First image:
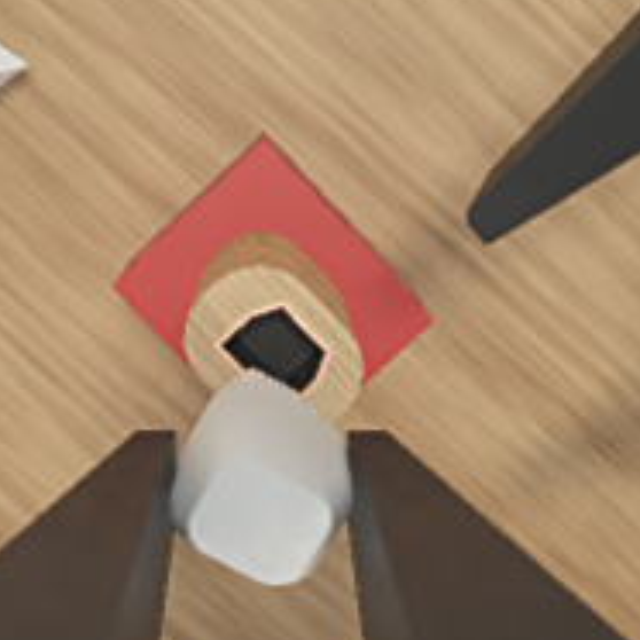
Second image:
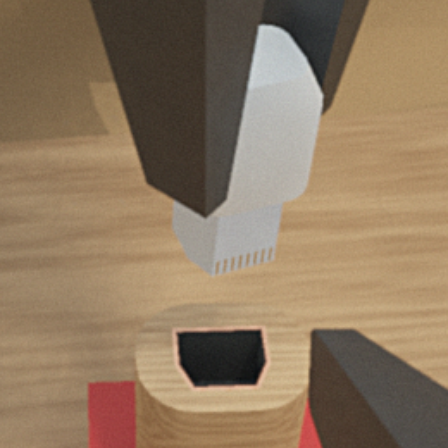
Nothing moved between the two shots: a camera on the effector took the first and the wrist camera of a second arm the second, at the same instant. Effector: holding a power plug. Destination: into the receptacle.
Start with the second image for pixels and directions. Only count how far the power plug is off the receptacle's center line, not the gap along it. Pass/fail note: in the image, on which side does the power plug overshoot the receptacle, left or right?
Left
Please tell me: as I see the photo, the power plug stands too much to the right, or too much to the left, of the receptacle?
Too much to the left
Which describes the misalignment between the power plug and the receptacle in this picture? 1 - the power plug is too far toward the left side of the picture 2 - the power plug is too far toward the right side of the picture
1
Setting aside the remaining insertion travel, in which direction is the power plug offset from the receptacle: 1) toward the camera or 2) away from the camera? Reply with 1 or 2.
2
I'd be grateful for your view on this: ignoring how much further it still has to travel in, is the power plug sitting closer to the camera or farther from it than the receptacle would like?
farther
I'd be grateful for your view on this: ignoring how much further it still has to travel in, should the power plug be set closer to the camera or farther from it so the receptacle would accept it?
closer
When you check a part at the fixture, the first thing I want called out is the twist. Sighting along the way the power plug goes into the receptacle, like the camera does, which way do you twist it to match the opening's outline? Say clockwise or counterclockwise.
clockwise
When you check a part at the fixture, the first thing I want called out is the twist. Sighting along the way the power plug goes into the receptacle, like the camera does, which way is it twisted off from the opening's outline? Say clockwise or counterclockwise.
counterclockwise
